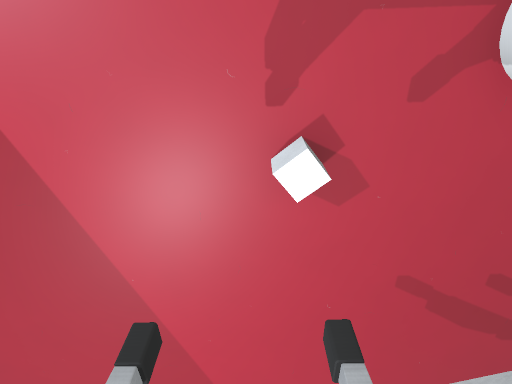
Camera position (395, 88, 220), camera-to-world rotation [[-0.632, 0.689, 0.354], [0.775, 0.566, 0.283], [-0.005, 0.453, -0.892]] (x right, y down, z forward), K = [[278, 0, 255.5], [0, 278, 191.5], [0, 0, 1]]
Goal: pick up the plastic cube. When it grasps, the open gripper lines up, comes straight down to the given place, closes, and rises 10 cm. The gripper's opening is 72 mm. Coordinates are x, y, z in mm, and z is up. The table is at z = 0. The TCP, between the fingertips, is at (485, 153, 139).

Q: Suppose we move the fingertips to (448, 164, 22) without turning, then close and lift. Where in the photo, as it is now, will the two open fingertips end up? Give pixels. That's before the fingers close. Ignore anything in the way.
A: (243, 179) and (336, 177)

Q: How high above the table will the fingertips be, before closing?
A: 22 mm

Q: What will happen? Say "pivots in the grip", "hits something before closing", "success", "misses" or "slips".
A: success
